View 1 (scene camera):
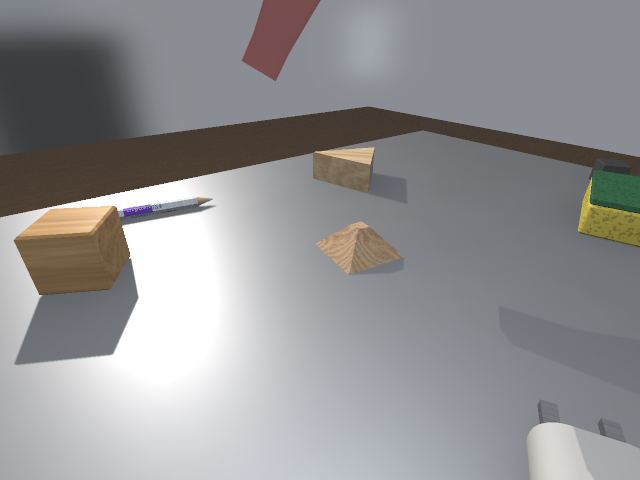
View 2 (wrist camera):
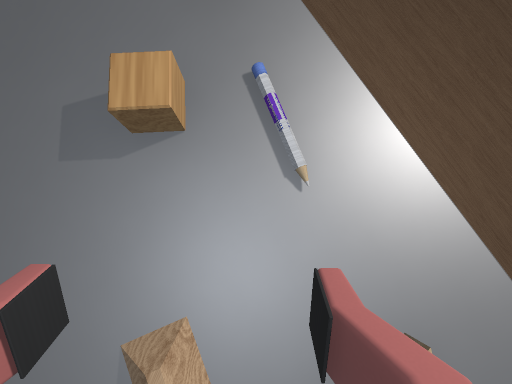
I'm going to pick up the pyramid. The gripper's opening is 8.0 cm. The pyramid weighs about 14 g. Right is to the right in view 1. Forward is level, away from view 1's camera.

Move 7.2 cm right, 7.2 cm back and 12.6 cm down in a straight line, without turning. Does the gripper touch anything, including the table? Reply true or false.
true
